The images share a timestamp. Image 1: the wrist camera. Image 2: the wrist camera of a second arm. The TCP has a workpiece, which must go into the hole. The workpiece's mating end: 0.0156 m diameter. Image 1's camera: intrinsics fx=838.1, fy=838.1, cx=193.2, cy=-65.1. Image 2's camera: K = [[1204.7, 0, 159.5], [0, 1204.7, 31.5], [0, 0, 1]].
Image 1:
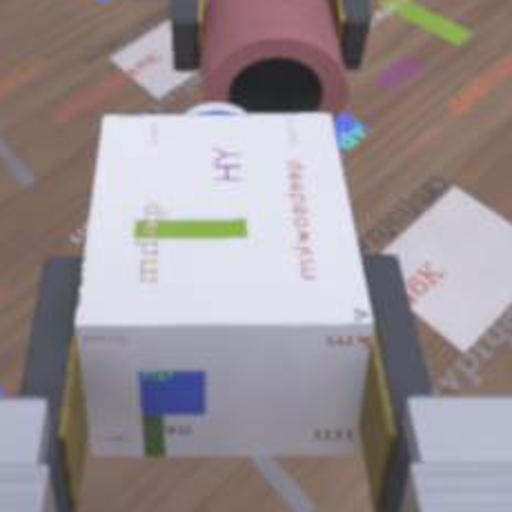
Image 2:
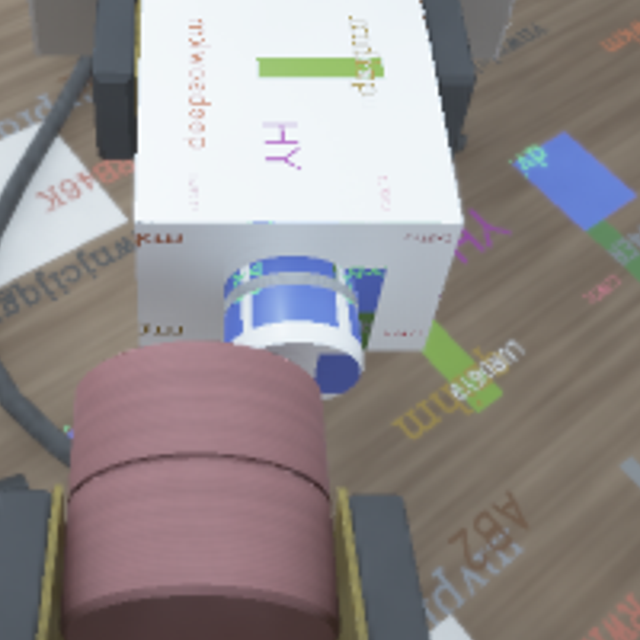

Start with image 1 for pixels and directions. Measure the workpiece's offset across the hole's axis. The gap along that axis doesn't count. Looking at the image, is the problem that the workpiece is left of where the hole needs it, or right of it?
It's left of it.
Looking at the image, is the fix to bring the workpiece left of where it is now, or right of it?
The fix is to bring it right.
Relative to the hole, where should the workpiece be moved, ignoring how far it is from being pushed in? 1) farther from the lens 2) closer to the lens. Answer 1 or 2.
2
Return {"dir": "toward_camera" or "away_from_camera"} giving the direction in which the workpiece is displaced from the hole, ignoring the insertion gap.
{"dir": "away_from_camera"}
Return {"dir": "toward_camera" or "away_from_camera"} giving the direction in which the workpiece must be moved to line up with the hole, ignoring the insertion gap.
{"dir": "toward_camera"}
